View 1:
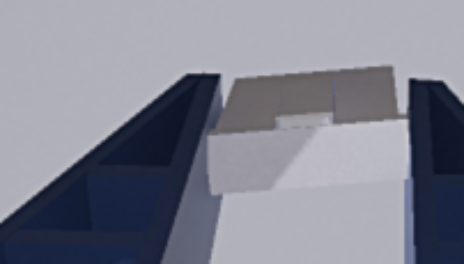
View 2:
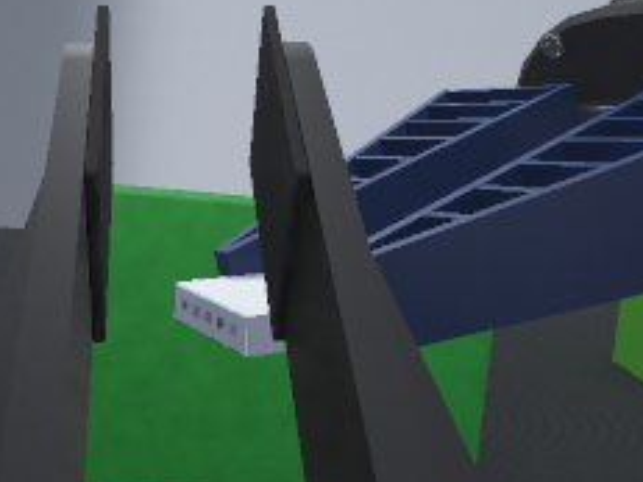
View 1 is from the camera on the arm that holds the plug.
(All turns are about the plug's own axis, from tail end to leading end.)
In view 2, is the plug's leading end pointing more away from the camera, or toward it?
toward
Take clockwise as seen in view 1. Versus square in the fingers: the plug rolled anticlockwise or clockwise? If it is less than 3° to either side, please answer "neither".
anticlockwise
